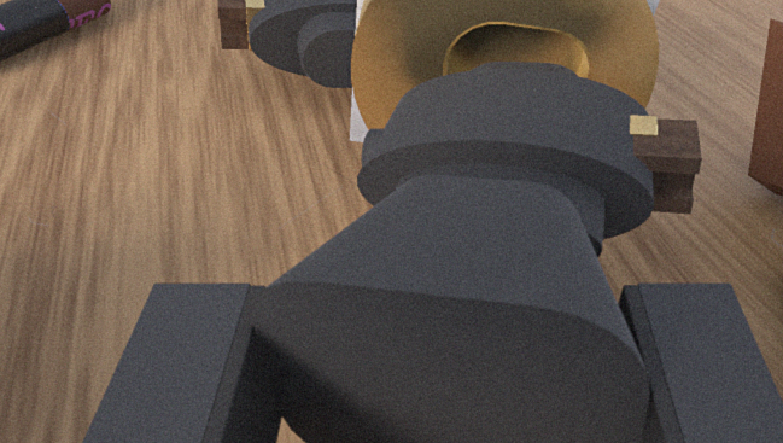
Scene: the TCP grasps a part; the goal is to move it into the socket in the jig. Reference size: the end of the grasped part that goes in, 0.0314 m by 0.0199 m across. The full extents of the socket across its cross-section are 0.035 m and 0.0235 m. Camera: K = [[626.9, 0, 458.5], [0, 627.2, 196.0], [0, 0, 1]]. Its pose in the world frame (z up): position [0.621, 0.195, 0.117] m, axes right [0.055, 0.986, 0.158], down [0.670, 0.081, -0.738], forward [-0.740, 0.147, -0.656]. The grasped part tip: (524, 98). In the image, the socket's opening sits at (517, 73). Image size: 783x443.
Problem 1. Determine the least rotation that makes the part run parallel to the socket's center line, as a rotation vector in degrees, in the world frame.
[0, 0, 13]
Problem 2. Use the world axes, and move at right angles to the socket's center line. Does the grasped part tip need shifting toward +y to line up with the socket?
no
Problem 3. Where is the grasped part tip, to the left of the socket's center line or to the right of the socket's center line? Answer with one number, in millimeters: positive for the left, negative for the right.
-0.5
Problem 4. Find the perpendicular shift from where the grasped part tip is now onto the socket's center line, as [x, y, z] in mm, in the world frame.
[-0.1, -1.5, 2.5]
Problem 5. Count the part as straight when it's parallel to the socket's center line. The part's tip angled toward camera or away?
away
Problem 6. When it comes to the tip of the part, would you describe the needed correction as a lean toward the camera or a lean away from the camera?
Toward
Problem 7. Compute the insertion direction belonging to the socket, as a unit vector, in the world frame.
[-1.00, 0.04, 0.00]
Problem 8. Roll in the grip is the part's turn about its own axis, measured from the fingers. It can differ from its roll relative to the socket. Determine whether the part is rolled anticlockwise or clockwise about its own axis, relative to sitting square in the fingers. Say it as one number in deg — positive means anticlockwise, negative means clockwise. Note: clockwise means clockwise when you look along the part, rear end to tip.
5
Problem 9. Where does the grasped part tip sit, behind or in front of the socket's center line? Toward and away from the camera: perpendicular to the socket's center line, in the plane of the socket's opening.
behind
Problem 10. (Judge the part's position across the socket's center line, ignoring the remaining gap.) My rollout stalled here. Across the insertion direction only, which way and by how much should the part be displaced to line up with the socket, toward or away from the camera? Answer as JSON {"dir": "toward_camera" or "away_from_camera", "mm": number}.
{"dir": "toward_camera", "mm": 2.9}
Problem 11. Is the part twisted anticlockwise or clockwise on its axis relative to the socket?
anticlockwise
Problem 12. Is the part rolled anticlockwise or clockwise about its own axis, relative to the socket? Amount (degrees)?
14 deg anticlockwise
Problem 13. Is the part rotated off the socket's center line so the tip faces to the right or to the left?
right
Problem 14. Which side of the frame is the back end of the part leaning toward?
Left
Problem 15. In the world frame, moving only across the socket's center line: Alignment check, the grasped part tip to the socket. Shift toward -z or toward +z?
+z
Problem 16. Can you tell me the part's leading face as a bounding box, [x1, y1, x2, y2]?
[463, 61, 586, 132]
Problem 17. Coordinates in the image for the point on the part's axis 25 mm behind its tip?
(507, 158)
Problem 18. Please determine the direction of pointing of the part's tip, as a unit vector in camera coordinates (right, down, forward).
[0.21, -0.62, 0.76]
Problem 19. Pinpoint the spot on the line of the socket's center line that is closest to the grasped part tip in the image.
(520, 88)
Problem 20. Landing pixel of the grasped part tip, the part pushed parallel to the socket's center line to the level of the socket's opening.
(521, 83)
